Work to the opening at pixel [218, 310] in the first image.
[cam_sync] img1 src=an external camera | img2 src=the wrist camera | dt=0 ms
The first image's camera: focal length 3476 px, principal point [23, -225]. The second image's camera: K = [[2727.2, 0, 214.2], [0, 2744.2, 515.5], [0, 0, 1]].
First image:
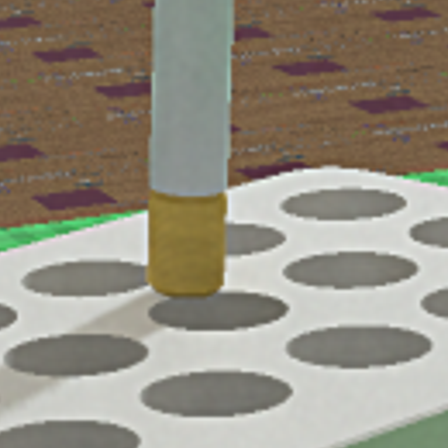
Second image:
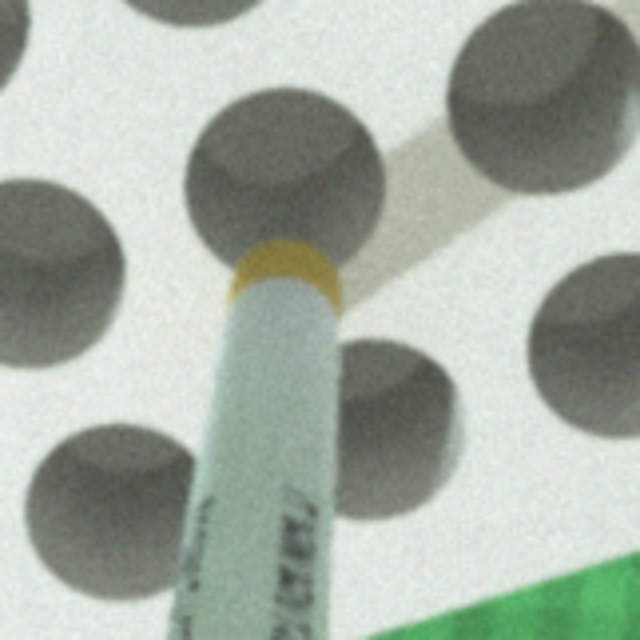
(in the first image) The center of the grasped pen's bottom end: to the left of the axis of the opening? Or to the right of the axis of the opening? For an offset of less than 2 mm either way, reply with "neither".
Left
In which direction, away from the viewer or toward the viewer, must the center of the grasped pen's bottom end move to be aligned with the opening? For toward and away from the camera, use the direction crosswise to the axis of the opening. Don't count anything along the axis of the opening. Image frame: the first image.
Toward
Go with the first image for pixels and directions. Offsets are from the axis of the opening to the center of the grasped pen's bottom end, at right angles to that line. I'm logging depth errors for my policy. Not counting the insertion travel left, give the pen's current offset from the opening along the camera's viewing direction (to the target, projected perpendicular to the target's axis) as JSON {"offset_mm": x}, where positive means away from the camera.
{"offset_mm": 8}
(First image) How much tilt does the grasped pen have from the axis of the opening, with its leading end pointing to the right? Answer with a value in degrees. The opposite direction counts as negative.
-4
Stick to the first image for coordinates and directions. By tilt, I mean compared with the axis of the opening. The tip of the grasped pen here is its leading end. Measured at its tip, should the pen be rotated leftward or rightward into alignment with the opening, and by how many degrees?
Rightward, 4°
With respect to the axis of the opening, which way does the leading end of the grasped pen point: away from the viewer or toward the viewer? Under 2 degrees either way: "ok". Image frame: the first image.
ok
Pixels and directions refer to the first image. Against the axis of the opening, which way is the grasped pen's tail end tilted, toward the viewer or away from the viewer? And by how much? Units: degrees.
1 degree toward
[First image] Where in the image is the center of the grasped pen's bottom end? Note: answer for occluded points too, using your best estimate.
[185, 290]
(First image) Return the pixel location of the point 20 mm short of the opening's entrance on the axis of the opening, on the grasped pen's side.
[210, 142]
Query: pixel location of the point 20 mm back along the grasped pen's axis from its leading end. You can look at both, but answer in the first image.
[190, 125]
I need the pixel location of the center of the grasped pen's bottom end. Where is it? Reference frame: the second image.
[285, 291]
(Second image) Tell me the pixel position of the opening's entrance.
[284, 186]
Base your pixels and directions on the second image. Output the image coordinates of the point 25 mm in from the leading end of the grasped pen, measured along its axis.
[275, 381]
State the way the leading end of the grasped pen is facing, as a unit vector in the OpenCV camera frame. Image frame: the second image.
[0.05, -0.34, 0.94]
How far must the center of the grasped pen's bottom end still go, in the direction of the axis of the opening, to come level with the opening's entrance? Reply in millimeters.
0 mm
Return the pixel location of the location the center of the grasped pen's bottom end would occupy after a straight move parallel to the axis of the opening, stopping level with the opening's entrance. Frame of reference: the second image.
[285, 289]
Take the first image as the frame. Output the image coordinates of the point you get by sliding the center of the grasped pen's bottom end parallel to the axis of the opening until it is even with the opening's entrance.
[185, 293]
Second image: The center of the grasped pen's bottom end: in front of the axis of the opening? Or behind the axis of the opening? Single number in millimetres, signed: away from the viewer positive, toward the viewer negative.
9
